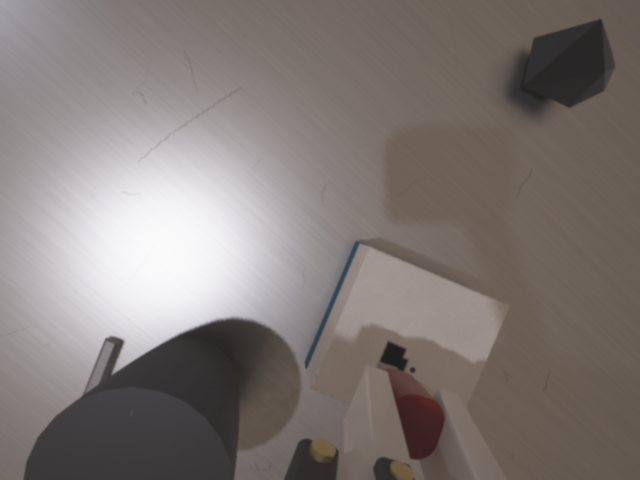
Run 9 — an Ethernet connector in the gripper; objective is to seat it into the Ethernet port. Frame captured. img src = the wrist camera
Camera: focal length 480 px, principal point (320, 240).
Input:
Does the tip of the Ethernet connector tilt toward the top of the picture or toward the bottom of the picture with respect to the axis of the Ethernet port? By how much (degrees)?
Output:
2 degrees down
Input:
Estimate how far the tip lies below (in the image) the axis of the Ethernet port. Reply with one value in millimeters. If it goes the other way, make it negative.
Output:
3.5
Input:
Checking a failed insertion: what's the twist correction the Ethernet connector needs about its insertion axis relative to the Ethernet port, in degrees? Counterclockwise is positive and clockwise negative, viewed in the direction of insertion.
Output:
-4°
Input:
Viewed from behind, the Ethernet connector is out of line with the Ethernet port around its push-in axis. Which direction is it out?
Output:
Counterclockwise
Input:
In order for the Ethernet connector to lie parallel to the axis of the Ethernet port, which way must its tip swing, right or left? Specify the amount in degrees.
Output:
1 degree right
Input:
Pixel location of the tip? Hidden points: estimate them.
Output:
(381, 380)
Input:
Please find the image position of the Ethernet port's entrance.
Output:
(390, 361)
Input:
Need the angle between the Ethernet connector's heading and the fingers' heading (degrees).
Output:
15
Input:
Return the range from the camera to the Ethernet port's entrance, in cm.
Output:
17.5 cm
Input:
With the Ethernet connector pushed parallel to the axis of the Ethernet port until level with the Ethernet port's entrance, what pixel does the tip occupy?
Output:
(375, 371)
